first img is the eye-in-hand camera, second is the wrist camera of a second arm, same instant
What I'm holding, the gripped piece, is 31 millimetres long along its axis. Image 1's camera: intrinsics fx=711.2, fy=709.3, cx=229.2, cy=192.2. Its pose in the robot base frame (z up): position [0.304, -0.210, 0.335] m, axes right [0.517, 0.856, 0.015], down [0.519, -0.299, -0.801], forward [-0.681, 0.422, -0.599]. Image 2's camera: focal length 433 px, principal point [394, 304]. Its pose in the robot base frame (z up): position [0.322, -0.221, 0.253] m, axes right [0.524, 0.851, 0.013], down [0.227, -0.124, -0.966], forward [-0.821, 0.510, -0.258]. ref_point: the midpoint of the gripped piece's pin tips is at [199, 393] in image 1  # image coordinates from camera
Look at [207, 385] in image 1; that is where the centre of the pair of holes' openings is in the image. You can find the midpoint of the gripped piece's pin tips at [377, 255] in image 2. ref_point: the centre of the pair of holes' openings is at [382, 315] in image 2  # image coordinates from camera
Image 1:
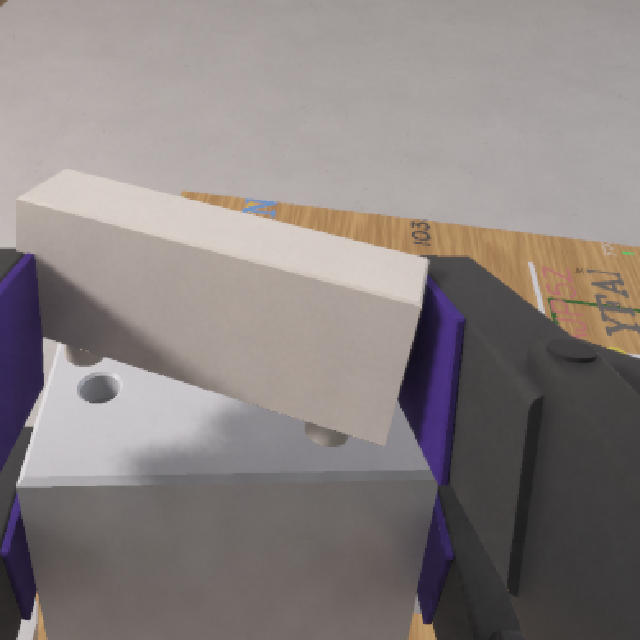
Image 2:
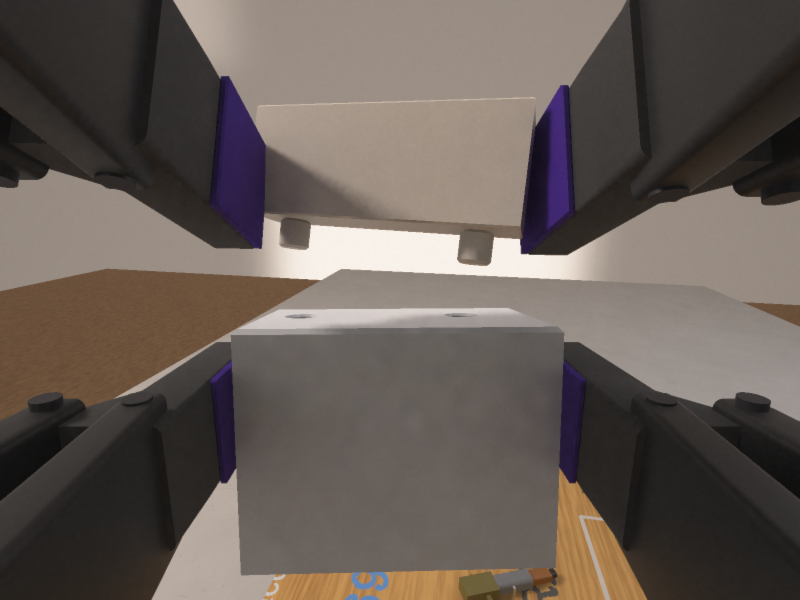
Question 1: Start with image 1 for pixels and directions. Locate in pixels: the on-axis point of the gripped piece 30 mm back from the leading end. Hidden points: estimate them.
[220, 231]

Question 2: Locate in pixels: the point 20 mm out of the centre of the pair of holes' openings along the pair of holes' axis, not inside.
[206, 303]

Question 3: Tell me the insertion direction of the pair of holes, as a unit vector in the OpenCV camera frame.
[0.00, 0.89, 0.46]

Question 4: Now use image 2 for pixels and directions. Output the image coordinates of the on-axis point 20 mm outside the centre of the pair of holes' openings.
[381, 240]

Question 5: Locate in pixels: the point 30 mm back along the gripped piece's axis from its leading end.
[392, 118]

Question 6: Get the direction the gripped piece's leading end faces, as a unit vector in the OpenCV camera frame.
[-0.11, 0.99, 0.03]

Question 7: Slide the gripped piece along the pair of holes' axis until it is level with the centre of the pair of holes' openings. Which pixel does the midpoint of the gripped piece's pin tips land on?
[377, 326]

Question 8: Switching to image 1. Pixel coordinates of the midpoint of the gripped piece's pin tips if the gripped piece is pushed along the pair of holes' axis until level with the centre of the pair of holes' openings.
[201, 461]

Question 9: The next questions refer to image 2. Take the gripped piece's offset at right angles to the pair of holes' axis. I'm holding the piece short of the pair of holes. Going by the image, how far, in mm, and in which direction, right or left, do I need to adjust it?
1 mm, right

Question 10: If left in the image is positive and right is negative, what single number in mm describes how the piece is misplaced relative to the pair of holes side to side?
+1 mm

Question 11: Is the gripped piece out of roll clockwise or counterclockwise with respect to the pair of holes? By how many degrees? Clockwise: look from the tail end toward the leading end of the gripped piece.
clockwise, 20 degrees

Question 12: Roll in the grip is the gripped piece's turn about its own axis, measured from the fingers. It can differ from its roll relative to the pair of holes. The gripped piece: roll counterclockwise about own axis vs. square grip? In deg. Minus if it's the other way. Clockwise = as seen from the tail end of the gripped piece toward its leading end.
-19

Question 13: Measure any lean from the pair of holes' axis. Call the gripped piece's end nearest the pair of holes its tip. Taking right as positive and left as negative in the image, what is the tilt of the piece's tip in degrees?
-7°

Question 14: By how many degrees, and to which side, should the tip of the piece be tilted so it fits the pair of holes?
7° to the right

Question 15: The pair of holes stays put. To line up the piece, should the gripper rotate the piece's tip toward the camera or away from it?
Rotate the tip 4° away from the camera.

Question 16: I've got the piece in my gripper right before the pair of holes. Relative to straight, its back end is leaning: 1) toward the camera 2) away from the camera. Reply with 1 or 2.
2

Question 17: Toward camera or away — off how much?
19 mm toward the camera.

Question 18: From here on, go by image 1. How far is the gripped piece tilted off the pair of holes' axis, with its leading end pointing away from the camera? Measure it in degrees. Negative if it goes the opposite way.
-4

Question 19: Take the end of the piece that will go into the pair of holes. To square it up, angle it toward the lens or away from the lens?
Away from the lens

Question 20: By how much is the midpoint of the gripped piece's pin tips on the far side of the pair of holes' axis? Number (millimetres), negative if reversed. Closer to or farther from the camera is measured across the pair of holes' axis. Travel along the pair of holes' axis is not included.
-19

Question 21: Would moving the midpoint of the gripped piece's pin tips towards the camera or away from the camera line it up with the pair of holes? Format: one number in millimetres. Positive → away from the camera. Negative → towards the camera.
19
